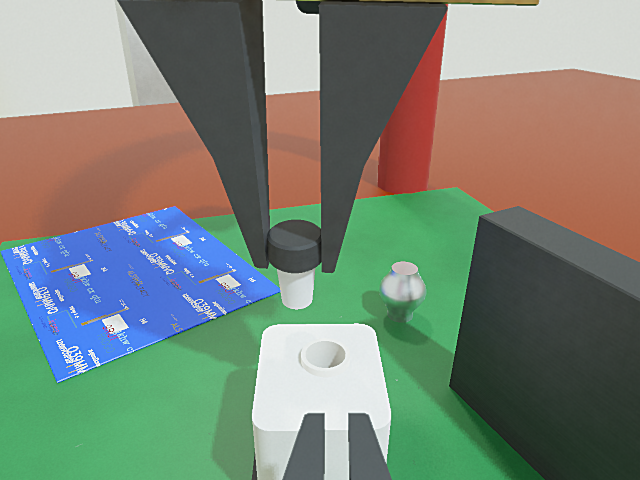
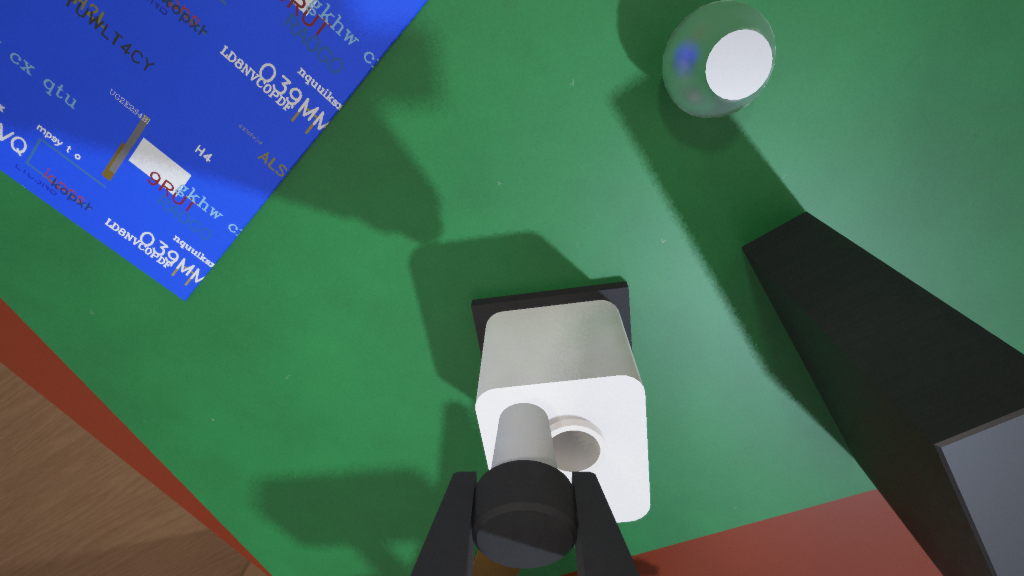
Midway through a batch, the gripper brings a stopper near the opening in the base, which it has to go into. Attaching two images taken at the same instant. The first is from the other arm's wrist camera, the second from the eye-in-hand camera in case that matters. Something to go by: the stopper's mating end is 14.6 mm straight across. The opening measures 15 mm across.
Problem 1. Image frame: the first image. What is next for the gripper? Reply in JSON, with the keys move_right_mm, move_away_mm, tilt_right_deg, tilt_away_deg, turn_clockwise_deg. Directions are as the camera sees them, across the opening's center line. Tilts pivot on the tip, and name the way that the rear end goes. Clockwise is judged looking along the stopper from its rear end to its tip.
{"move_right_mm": 10.8, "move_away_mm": -20.8, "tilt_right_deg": 0, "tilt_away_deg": 5, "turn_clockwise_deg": 0}
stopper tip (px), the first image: [297, 299]
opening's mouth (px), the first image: [325, 354]
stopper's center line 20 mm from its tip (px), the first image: [295, 258]
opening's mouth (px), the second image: [573, 451]
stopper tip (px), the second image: [523, 421]
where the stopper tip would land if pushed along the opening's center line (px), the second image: [523, 394]
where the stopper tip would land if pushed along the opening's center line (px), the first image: [297, 320]
